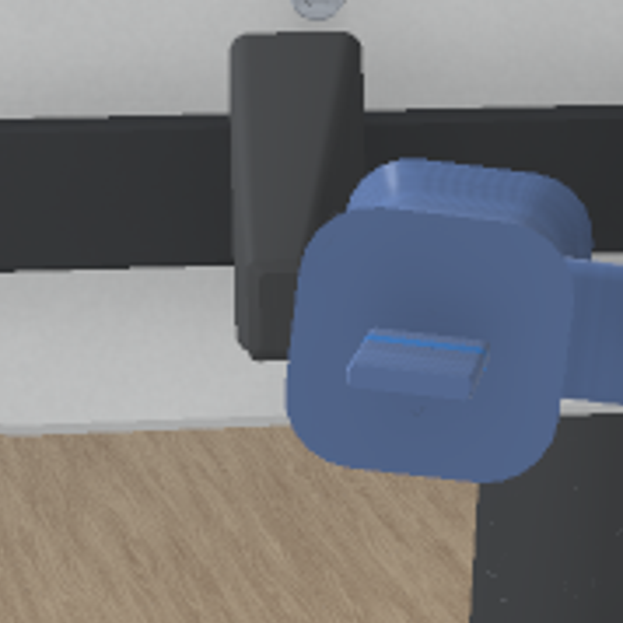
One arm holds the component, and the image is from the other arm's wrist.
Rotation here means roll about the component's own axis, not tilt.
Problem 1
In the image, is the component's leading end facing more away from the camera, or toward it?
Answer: Toward

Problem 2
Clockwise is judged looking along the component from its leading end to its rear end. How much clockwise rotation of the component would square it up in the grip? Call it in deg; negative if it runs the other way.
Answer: -8

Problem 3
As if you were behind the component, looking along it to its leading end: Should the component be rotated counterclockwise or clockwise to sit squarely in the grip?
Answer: Clockwise
